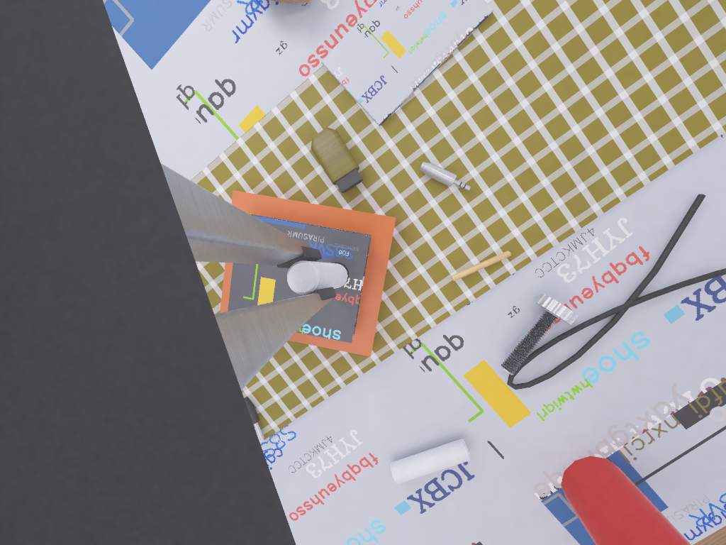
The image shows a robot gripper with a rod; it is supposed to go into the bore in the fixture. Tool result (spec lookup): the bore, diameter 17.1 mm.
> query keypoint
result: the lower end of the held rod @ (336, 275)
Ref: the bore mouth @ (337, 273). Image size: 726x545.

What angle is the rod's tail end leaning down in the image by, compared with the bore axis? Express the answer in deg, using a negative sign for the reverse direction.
-7.8
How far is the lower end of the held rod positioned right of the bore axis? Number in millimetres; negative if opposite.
0.8
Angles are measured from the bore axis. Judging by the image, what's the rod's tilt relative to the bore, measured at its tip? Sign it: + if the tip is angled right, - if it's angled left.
4.9°
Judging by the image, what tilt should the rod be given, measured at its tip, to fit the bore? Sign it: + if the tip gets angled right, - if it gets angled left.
-4.9°
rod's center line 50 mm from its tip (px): (313, 277)
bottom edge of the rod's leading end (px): (335, 286)
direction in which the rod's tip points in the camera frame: [0.18, 0.00, 0.98]
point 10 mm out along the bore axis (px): (334, 276)
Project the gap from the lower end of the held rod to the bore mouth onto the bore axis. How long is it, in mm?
Hard to tell from nearly end-on: roughly 0 to 19 mm. A side view would settle it.
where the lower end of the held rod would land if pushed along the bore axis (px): (338, 273)
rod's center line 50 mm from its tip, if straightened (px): (321, 289)
